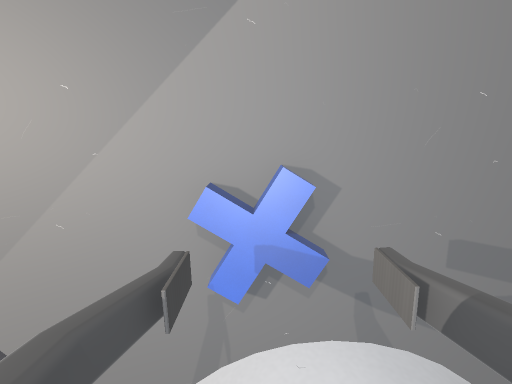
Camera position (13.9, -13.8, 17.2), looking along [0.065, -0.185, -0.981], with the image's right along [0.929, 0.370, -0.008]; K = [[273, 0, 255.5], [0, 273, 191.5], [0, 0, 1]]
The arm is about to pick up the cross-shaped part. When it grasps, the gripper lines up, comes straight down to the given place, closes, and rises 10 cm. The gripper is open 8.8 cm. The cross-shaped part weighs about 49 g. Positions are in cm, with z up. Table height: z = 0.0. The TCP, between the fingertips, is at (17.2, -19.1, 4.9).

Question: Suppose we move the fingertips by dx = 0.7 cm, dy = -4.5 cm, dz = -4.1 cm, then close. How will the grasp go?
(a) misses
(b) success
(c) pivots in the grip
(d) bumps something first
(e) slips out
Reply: e

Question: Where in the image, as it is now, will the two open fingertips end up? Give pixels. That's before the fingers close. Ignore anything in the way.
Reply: (193, 300) and (326, 298)

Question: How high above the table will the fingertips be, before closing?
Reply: 0.8 cm

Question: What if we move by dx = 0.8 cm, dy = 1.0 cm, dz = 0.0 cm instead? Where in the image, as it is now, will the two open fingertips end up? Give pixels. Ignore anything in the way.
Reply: (212, 255) and (396, 251)

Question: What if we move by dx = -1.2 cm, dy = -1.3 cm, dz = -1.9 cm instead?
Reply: (171, 265) and (329, 262)

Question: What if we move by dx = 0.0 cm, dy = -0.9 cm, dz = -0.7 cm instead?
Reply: (188, 275) and (359, 272)
